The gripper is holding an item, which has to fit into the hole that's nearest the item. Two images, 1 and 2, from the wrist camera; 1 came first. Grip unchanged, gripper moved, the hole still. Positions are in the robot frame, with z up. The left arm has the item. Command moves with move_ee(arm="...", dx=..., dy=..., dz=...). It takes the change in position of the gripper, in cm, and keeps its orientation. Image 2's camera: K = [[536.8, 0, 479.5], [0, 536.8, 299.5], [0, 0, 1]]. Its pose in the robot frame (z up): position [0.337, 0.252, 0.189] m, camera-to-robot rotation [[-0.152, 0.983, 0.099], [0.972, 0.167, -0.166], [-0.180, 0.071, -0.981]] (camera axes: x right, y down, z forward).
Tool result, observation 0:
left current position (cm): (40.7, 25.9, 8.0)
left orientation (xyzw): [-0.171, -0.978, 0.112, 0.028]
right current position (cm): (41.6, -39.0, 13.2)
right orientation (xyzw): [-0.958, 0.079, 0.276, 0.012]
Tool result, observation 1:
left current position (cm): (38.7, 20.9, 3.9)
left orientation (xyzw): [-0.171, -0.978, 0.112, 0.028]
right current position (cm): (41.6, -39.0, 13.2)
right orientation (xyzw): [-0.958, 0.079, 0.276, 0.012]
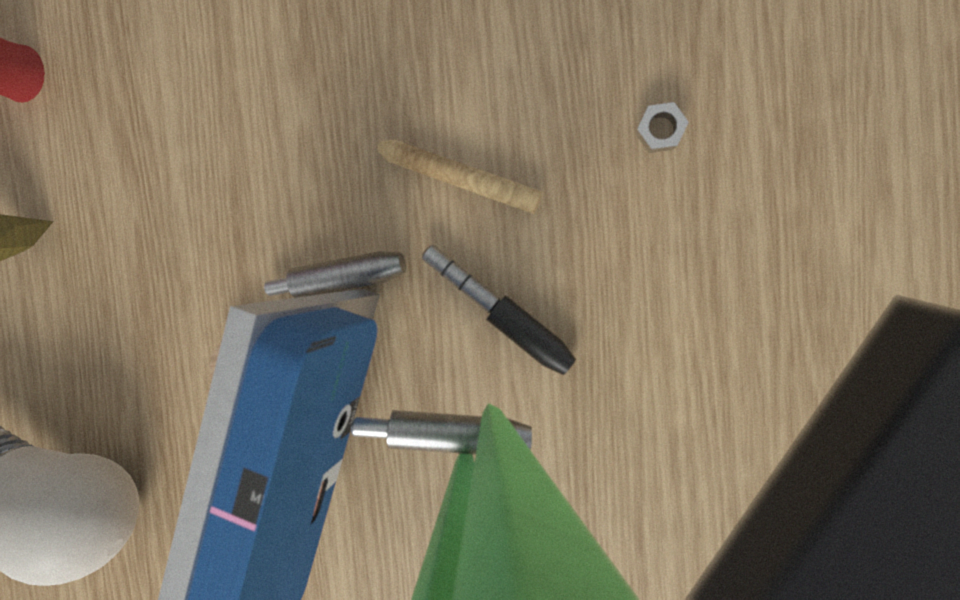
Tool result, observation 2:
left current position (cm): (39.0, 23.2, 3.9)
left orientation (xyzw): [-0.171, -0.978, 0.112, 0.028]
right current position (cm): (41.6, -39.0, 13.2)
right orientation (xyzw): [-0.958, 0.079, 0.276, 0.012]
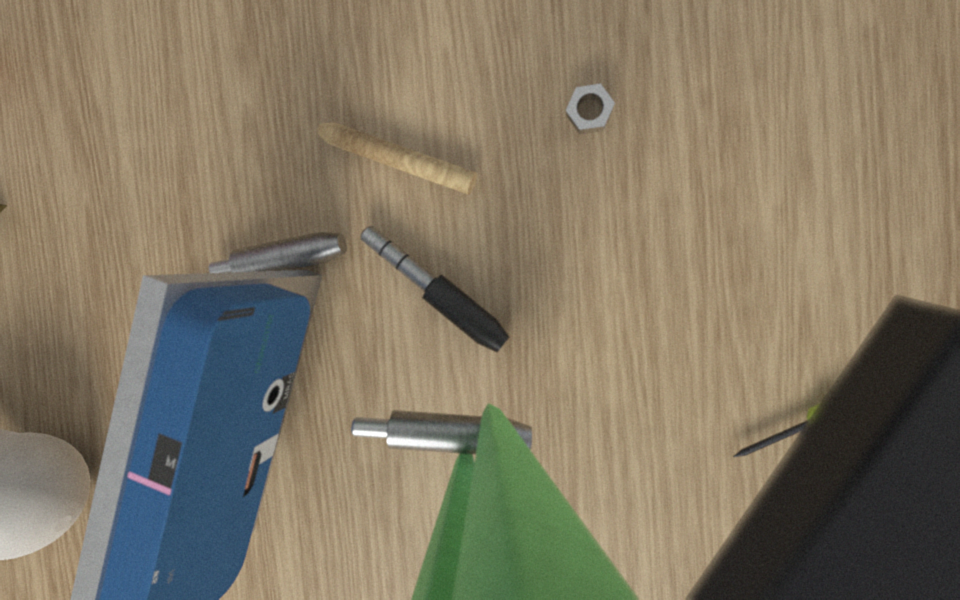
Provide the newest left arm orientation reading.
[-0.171, -0.978, 0.112, 0.028]
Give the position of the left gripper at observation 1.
(38.7, 20.9, 3.9)
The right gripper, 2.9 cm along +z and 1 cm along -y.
move_ee(arm="right", dx=0.0, dy=-1.0, dz=2.9)
